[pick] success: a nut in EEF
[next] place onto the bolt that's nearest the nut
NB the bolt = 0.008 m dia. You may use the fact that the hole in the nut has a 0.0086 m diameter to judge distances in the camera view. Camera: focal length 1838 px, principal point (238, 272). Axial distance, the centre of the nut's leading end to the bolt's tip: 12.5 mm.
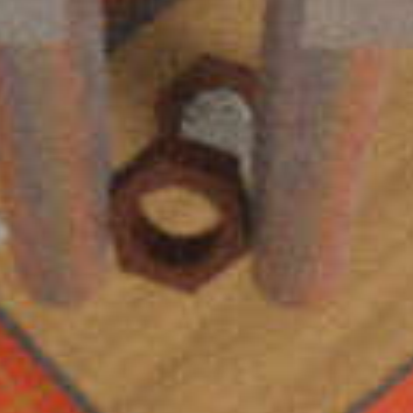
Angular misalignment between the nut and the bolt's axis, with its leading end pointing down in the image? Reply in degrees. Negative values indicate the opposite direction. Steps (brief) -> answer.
Leading end at (183, 196)
10 mm back along its center line: (172, 244)
If it were straight, that would be at (183, 219)
The difference has a component of 26.0 px down in the image
At about 10.44 px/mm, that's 26.0 / 10.44 = 2.5 mm
Its rear end leans asin(2.5 / 10) = 14° that way, so its leading end points up in the image
Answer: -14

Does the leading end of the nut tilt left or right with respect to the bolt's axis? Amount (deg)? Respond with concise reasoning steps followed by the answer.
Leading end at (183, 196)
10 mm back along its center line: (172, 244)
If it were straight, that would be at (183, 219)
The difference has a component of 10.9 px left
At about 10.73 px/mm, that's 10.9 / 10.73 = 1.0 mm
Its rear end leans asin(1.0 / 10) = 6° that way, so its leading end points right
Answer: 6° right

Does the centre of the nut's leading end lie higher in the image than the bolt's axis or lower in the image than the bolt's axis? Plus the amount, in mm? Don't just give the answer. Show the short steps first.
Leading end at (183, 196), bolt at (218, 148)
Gap along the axis ≈ 12.5 mm
Pushed straight on, it lands at (183, 171)
Its miss has a component of 22.5 px down in the image
Scale that way ≈ 9.39 px/mm
Offset = 22.5 / 9.39 = 2.4 mm
Answer: 2.4 mm lower
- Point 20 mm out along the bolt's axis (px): (222, 188)
